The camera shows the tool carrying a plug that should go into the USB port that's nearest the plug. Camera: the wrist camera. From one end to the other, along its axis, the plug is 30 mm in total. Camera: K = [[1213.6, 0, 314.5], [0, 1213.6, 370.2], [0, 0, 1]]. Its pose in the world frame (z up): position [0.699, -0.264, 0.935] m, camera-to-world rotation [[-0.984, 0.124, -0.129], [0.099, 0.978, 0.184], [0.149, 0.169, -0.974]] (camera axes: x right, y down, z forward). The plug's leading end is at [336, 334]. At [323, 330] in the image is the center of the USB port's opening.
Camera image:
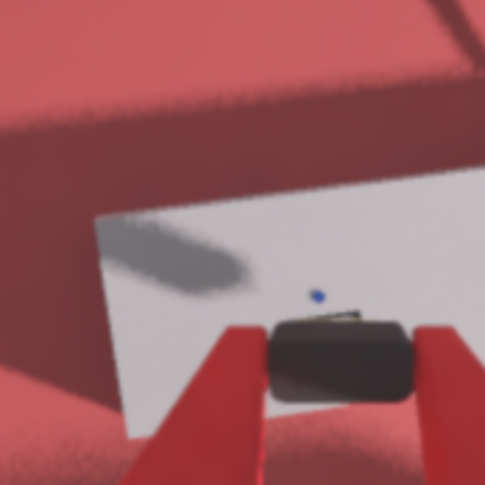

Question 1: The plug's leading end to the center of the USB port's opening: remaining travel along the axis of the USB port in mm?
Can't tell exactly when looking along the axis: about 0 to 12 mm. A side view would help.
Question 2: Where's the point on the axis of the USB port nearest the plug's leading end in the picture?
[332, 339]
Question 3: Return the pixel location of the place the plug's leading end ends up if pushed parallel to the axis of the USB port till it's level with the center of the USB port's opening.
[327, 326]
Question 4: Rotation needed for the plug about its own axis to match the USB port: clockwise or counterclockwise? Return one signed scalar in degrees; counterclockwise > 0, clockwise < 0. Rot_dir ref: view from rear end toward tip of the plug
+7
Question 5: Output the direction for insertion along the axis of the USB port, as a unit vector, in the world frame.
[0.00, 0.00, -1.00]
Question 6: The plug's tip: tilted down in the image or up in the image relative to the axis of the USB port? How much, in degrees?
Up, 1°
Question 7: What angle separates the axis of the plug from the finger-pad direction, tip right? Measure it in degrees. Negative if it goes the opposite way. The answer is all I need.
0
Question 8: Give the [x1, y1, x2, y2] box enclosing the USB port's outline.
[281, 309, 364, 352]
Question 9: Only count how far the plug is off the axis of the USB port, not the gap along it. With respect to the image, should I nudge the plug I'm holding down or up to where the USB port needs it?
down
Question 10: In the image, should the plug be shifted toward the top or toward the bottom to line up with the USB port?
Toward the bottom
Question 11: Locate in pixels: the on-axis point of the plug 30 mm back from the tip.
[341, 372]
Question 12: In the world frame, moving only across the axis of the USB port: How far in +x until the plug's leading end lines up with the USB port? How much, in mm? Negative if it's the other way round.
+0.7
